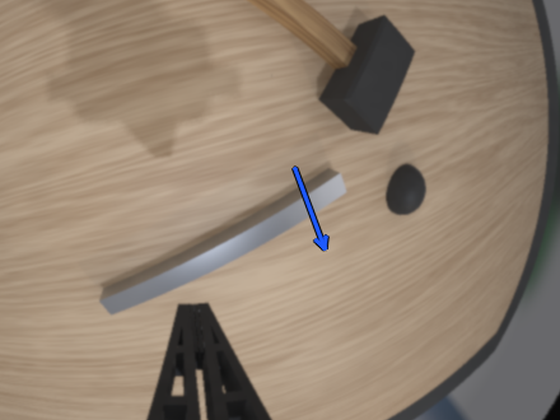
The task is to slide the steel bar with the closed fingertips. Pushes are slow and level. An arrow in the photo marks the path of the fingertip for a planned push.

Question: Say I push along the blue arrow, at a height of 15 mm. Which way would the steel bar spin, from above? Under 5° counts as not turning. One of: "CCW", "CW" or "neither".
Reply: CW
